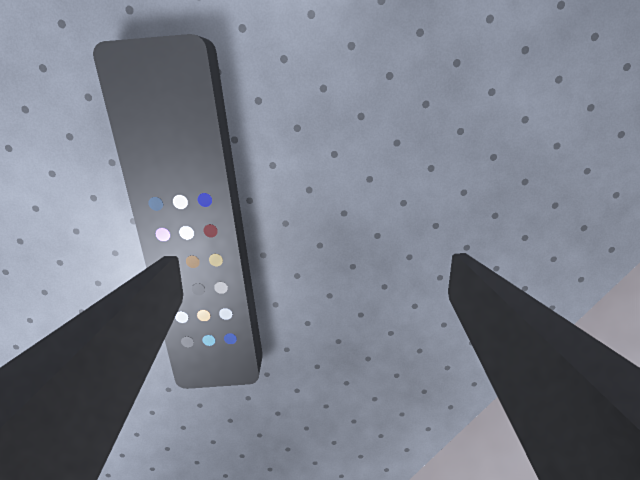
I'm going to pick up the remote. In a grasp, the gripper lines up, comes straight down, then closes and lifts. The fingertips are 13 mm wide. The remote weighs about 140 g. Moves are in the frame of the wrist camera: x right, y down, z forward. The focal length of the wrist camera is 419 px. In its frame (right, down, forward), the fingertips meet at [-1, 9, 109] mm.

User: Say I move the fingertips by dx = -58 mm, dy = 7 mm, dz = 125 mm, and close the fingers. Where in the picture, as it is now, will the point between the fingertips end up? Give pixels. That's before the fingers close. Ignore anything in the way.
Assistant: [214, 269]

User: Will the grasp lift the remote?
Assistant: Yes.
